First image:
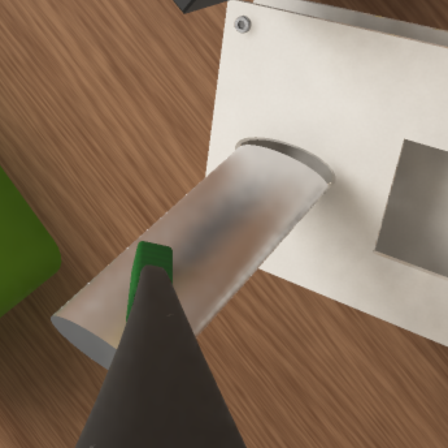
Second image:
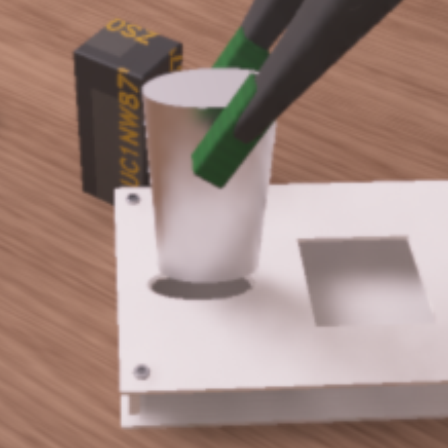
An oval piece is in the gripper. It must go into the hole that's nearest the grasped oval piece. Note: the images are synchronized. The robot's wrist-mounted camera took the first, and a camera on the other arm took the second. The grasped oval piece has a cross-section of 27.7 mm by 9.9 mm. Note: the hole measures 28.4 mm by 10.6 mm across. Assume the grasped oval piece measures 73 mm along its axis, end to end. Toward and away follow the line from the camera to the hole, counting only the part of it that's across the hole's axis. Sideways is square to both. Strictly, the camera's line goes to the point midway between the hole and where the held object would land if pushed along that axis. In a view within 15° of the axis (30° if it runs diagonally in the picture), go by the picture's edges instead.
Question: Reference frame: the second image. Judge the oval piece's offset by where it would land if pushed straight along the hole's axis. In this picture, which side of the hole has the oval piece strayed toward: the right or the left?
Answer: It has strayed toward the right.

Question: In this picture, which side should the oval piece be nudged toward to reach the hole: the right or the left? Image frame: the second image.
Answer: It should be nudged toward the left.

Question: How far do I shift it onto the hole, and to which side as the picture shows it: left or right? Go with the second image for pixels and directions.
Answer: 2 mm to the left

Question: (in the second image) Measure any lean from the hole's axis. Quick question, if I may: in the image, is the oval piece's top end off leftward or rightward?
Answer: It is off 2° leftward.

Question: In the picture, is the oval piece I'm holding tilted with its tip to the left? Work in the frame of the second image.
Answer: No

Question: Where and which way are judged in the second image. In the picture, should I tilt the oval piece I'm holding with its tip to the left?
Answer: Yes

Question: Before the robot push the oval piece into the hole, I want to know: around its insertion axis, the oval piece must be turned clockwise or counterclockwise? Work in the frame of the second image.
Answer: Counterclockwise

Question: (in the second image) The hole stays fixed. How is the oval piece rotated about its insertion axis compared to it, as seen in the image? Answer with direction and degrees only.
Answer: clockwise 3 degrees

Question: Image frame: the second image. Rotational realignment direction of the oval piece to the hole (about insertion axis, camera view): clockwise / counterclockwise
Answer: counterclockwise

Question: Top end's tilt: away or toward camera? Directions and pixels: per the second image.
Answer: toward

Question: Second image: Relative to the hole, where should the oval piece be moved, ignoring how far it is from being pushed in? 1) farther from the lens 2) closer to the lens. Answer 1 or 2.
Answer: 2
